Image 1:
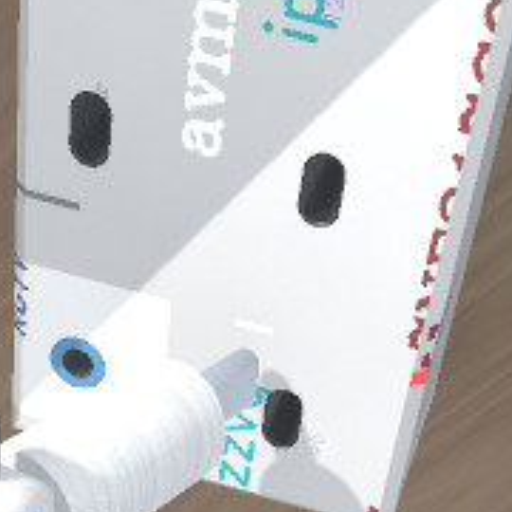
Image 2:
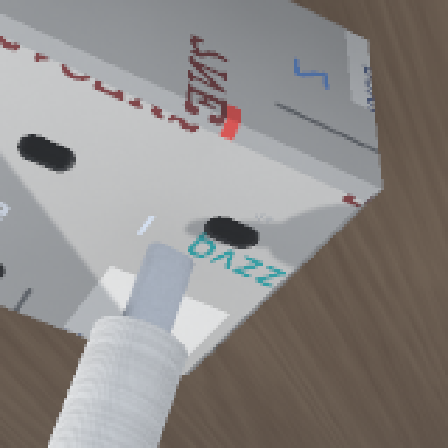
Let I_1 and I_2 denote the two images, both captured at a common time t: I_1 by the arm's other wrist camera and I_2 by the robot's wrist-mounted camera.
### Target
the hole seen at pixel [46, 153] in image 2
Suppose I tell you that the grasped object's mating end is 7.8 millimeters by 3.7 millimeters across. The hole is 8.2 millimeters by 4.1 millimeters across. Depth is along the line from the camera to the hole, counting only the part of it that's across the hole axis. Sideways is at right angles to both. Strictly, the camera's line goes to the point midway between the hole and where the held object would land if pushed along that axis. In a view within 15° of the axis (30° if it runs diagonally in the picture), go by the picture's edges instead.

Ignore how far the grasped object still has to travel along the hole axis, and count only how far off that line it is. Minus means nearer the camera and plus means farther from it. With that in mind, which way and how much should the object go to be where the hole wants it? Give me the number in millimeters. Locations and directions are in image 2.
-13.6 mm

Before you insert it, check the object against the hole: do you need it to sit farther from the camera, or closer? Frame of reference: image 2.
Closer

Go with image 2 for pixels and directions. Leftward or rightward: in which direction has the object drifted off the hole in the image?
Rightward

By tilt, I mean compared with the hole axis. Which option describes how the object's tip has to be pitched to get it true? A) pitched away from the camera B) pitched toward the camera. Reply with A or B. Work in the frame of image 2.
A

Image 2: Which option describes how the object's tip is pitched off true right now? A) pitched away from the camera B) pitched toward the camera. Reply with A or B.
B

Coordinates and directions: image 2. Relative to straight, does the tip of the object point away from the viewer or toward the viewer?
toward

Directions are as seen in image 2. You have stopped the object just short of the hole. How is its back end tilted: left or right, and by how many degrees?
Left, 12°

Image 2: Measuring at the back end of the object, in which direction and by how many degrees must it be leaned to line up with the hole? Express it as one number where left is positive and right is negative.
-12°

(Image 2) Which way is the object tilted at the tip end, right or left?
Right
